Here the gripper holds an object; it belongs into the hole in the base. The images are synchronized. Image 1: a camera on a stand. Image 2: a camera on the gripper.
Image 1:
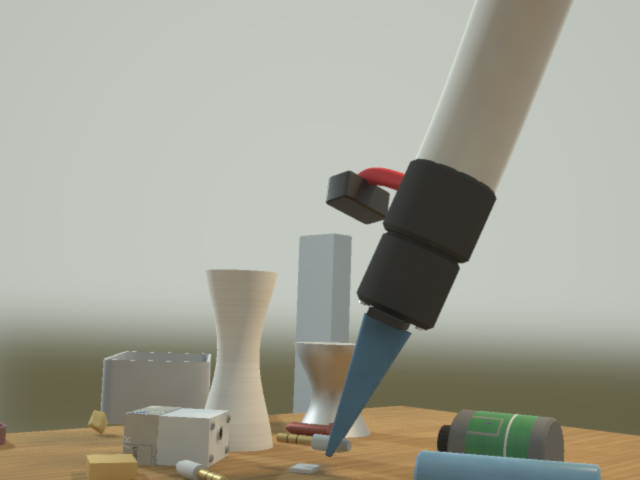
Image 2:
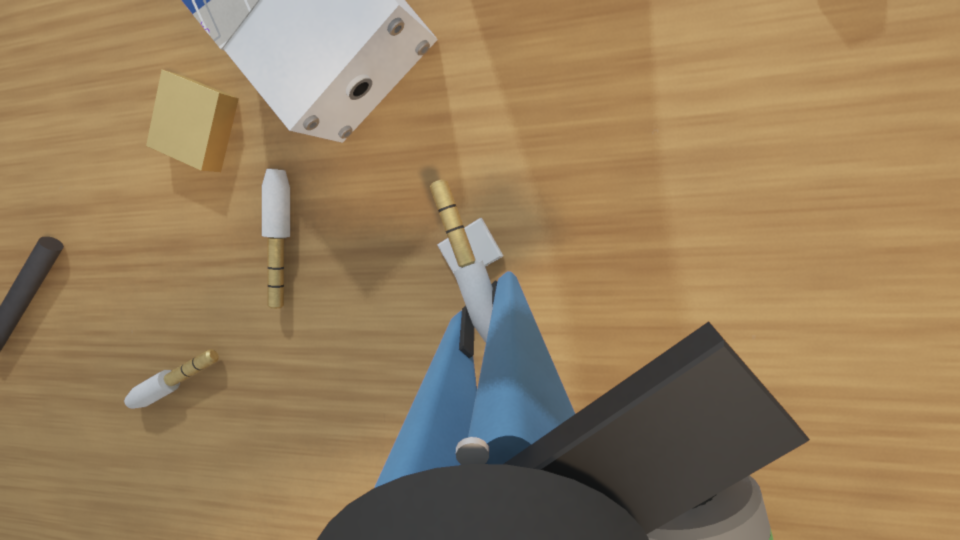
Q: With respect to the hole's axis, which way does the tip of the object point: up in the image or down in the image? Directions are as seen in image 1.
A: Up
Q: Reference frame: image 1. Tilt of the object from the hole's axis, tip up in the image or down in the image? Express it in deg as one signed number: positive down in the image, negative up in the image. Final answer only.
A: -3
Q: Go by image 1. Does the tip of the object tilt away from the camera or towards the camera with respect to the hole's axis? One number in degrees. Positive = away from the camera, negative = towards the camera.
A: 20
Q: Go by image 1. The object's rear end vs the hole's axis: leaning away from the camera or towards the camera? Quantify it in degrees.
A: 20° towards
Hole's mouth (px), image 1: [220, 433]
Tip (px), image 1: [277, 437]
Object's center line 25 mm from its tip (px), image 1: [308, 441]
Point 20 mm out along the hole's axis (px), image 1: [248, 434]
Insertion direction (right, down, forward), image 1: [-0.99, -0.02, 0.15]
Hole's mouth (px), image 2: [360, 89]
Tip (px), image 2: [437, 181]
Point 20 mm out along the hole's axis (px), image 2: [397, 133]
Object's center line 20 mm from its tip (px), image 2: [458, 237]
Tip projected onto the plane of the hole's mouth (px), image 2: [361, 89]
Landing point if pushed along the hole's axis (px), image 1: [220, 434]
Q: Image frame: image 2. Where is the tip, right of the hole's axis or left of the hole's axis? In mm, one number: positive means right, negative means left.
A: 0
